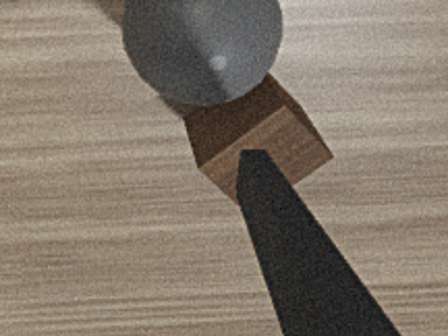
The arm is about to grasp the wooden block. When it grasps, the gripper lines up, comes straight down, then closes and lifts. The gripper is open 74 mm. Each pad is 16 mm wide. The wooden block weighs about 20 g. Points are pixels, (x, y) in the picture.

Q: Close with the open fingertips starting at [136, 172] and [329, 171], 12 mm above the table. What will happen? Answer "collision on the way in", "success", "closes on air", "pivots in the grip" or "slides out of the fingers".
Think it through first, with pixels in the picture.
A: Way in: clear.
The fingers overlap it by 19 mm from their tips.
They meet a corner or a slope.
That's too steep for friction to hold.
Answer: slides out of the fingers
